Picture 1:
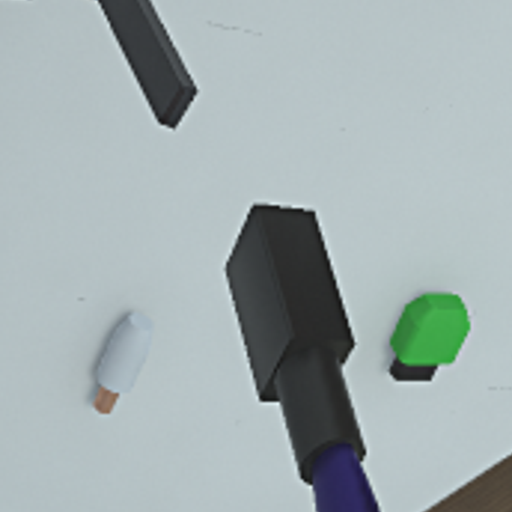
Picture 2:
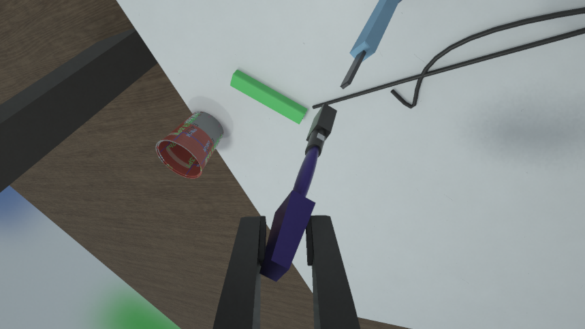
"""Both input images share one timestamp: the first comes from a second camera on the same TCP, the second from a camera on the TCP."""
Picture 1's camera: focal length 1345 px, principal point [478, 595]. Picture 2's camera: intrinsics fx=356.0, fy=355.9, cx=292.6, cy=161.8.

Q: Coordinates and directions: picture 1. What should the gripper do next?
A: Swing the held attachment's tail end 9 deg right and 5 deg closer to the camera, pivoting on its leading end. Turn it 16 deg clockwise, as seen from its tail end. Shift the held attachment 2.1 mm left. Then slide it straight on.
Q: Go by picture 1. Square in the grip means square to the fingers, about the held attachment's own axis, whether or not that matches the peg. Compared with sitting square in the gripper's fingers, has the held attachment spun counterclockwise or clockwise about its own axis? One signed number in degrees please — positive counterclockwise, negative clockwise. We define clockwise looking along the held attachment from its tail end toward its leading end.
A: -27
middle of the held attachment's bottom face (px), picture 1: [268, 239]
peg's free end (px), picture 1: [179, 110]
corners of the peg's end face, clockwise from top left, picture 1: [184, 92], [193, 96], [174, 127], [166, 123]
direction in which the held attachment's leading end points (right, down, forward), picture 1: [-0.28, -0.87, 0.41]
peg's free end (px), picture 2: [344, 85]
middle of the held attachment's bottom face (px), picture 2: [325, 114]
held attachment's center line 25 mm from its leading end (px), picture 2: [314, 148]
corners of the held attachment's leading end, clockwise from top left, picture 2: [324, 102], [337, 110], [326, 125], [313, 118]
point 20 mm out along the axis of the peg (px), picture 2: [332, 110]
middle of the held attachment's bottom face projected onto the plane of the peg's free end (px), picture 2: [340, 85]
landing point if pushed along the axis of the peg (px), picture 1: [197, 102]
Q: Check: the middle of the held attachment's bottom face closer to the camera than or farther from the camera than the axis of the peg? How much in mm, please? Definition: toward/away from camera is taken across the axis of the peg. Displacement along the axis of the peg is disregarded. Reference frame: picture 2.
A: 0.9 mm farther
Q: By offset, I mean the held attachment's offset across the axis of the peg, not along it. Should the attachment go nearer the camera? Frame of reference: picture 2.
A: Yes
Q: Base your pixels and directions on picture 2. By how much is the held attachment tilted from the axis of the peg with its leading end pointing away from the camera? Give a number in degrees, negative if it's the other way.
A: 9
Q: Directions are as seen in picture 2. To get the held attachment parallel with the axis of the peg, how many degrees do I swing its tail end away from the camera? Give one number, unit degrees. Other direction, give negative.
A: 9
